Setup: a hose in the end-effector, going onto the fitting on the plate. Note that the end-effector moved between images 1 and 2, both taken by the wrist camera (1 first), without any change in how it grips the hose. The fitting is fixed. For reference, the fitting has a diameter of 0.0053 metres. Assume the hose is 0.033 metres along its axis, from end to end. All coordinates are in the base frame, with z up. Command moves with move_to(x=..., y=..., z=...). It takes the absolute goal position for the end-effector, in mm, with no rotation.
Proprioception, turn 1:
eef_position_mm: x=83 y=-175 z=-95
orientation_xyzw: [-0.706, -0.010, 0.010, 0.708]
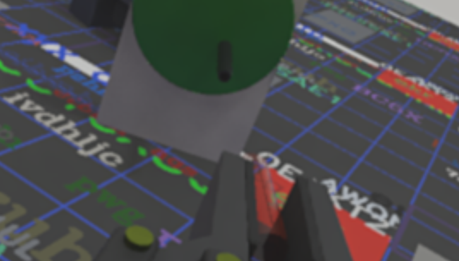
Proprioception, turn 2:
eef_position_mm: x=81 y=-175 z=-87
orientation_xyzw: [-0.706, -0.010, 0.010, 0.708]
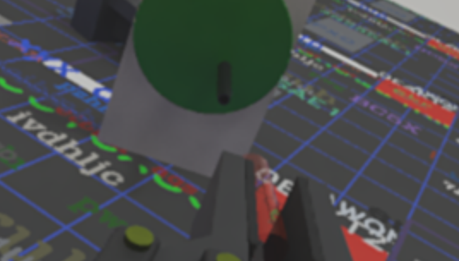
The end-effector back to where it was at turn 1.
move_to(x=83, y=-175, z=-95)

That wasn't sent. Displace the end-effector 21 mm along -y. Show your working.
Now at x=81 y=-175 z=-87
Move by x=0 y=-21 z=0
x: 81 + 0 = 81
y: -175 - 21 = -196
z: -87 + 0 = -87
Answer: move_to(x=81, y=-196, z=-87)
